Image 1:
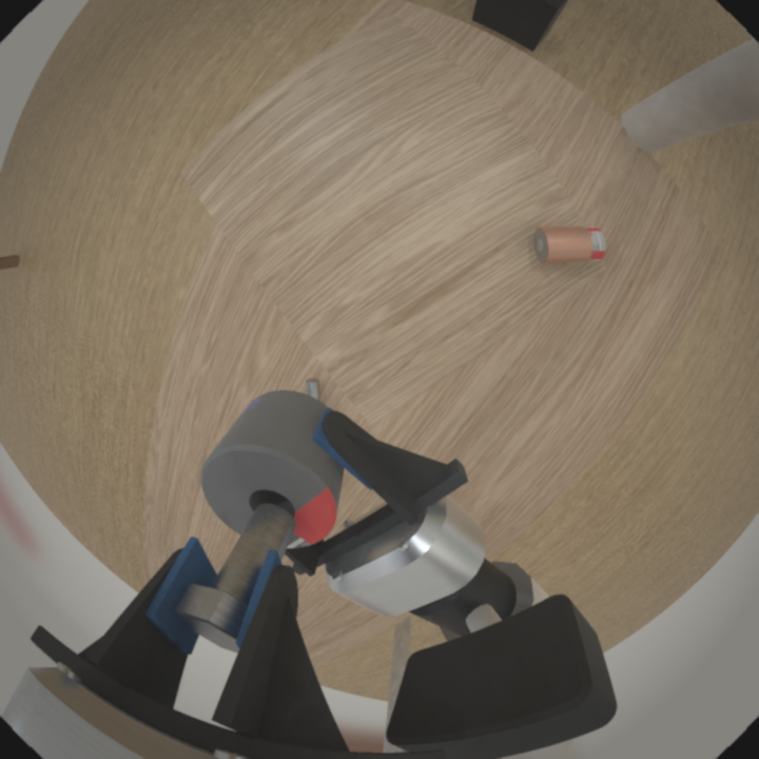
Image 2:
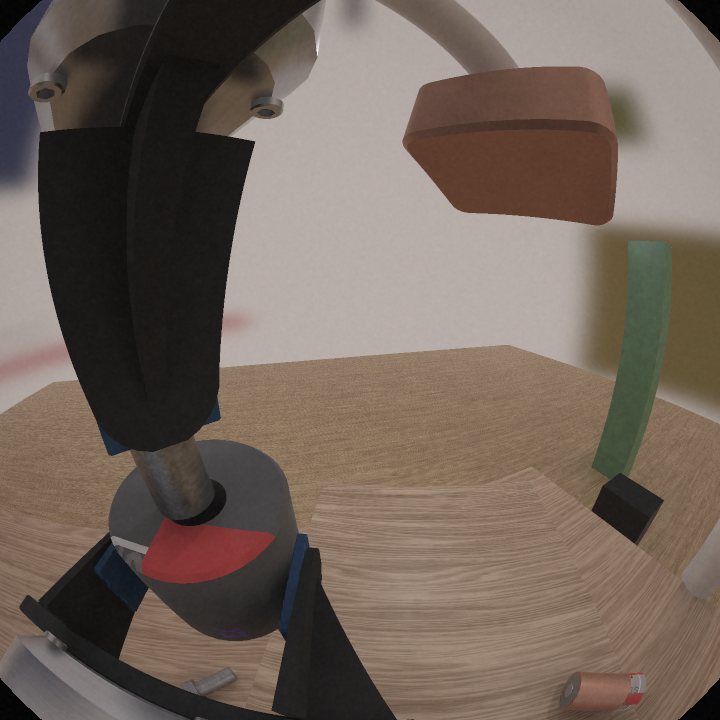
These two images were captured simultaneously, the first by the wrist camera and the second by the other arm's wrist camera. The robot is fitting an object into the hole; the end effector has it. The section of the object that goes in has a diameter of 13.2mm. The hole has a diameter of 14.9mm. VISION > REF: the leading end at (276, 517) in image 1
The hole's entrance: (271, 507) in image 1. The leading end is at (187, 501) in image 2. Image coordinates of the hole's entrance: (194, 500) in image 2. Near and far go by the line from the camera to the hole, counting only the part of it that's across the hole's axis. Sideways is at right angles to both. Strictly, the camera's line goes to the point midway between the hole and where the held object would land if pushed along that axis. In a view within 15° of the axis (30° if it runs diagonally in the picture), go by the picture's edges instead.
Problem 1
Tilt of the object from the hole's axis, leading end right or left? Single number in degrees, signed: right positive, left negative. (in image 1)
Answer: +6
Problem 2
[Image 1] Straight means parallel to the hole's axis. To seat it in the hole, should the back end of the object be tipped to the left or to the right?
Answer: right
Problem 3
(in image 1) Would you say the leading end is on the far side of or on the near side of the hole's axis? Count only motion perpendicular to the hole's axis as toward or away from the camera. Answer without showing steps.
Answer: Far side
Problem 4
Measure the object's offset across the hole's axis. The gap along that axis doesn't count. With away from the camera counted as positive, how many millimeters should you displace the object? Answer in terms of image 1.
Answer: -1 mm
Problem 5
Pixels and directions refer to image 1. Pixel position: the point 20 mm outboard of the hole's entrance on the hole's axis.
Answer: (252, 558)
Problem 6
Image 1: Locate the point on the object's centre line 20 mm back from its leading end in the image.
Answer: (250, 568)
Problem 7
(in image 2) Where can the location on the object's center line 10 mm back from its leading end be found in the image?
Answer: (169, 461)
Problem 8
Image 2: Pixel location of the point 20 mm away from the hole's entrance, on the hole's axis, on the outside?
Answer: (164, 423)
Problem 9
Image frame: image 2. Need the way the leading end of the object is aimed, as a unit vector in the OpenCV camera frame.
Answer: [0.08, 0.96, 0.28]
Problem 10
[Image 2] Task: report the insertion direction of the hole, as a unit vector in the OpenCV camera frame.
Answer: [0.00, 0.93, 0.36]
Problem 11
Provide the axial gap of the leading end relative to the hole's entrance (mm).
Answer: 2
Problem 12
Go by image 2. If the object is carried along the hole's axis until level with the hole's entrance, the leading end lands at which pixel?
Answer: (190, 508)
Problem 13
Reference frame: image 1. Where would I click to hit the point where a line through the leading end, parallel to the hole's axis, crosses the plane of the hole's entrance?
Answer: (278, 512)
